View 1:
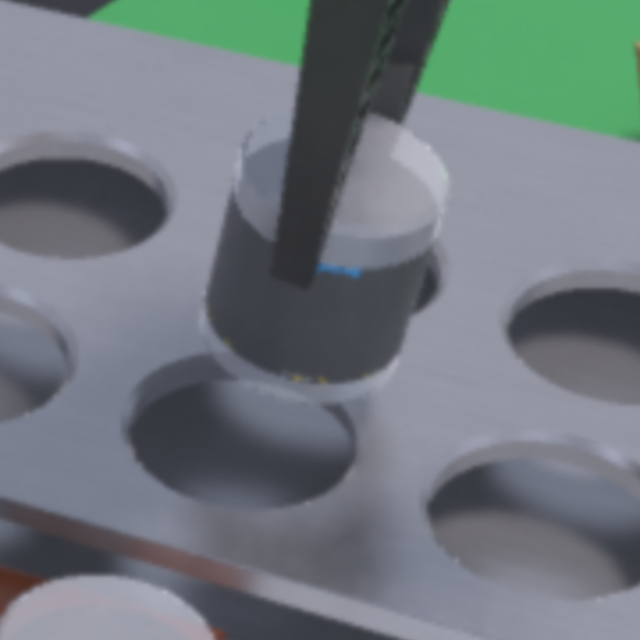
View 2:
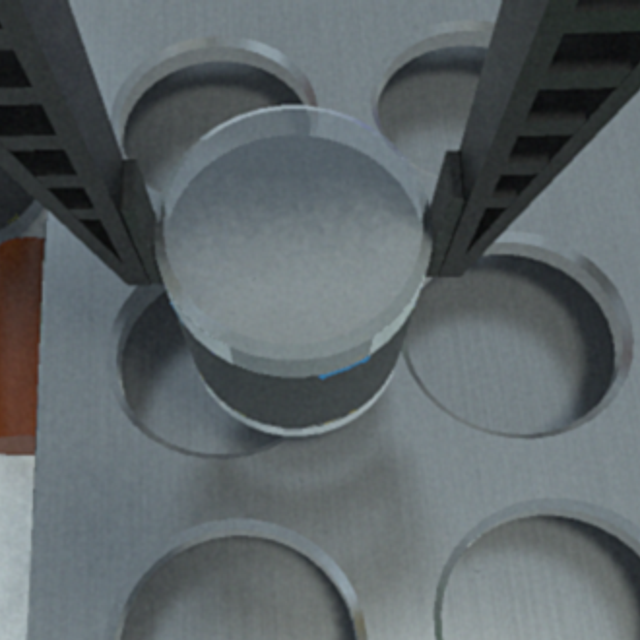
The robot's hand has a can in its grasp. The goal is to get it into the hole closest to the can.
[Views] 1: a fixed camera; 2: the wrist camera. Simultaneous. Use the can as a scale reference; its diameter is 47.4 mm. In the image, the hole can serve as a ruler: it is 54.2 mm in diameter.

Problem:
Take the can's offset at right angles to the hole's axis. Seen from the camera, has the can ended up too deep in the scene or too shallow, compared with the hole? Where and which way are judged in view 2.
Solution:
Too shallow
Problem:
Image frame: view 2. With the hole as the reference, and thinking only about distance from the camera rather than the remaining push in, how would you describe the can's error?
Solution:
Closer to the camera than the target
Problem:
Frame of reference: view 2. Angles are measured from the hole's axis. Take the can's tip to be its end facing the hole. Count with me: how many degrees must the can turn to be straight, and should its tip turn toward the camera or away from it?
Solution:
7 degrees, toward the camera.
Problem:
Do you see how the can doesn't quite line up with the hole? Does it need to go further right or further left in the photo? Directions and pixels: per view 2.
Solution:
It needs to go further left.
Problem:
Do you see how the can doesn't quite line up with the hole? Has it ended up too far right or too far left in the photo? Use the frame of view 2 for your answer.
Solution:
It's ended up too far right.
